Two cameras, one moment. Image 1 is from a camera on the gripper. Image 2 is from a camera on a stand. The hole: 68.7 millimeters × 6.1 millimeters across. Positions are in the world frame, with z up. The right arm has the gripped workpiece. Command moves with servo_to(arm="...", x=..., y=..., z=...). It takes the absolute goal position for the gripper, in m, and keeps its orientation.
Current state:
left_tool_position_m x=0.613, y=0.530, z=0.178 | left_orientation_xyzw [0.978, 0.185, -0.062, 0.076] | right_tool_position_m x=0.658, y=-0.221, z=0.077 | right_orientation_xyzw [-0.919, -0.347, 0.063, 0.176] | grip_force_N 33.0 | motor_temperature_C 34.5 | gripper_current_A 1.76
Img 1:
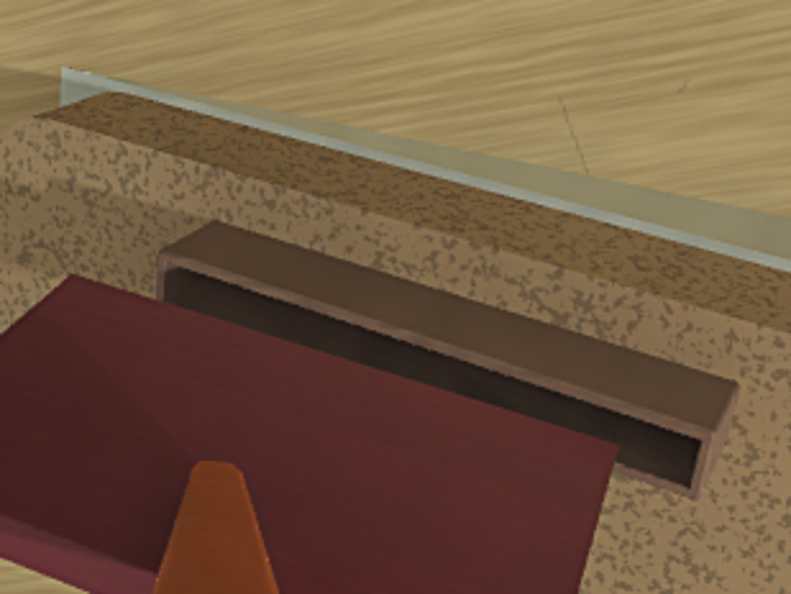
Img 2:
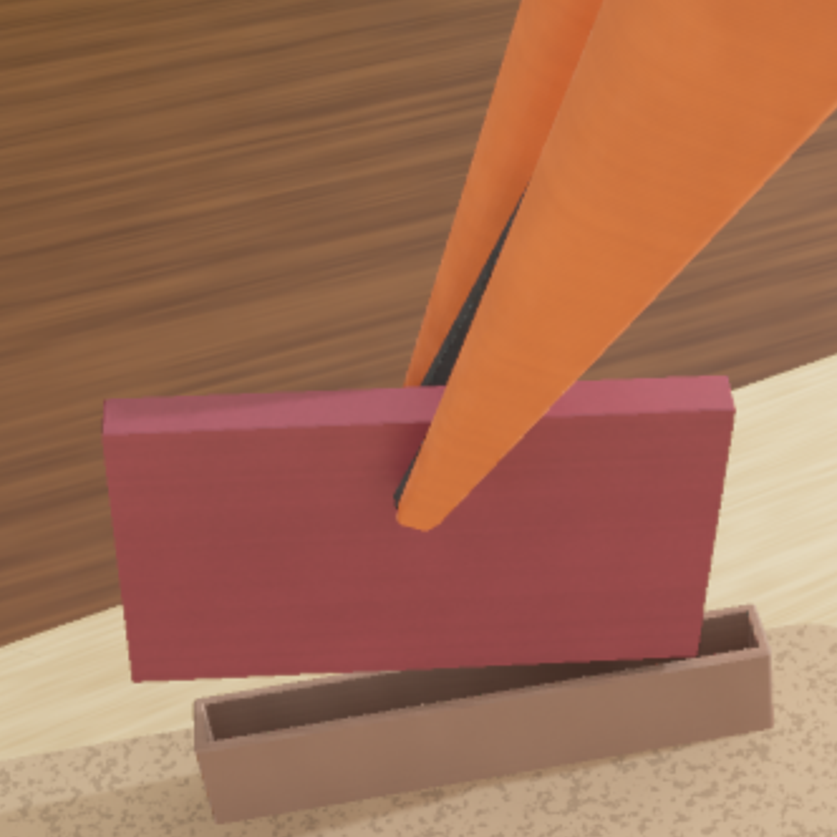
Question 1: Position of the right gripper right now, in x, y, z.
x=0.658, y=-0.221, z=0.077

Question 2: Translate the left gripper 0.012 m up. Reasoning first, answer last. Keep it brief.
Now at x=0.613, y=0.530, z=0.178
Move by x=0.000, y=0.000, z=0.012
x: 0.613 + 0.000 = 0.613
y: 0.530 + 0.000 = 0.530
z: 0.178 + 0.012 = 0.190
Final answer: servo_to(arm="left", x=0.613, y=0.530, z=0.190)
